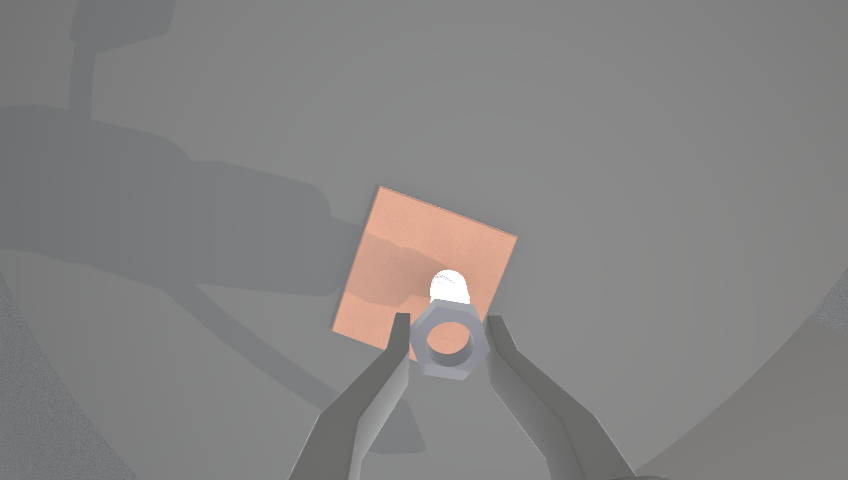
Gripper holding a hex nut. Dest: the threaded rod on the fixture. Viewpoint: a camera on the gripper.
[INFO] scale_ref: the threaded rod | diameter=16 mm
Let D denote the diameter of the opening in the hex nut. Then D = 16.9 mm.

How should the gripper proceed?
Tilt the hex nut's back end 2 degrees left and 5 degrees farther from the camera, pivoting on its leading end. Shift the hex nut 2.1 mm right and 9.8 mm closer to the camera. Then slide it straight on.
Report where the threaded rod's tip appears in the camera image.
x=450, y=302
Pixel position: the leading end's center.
x=447, y=333
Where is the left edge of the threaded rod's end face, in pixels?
x=431, y=304
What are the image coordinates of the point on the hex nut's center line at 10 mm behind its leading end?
x=449, y=341
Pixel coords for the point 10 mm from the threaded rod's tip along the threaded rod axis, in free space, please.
x=451, y=311
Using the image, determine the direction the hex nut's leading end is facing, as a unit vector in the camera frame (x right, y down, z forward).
[-0.01, -0.07, 1.00]
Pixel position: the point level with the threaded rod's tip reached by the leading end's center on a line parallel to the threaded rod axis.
x=447, y=326
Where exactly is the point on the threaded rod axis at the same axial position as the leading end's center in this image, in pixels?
x=450, y=308
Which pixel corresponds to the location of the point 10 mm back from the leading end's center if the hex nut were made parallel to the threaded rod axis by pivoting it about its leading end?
x=448, y=343
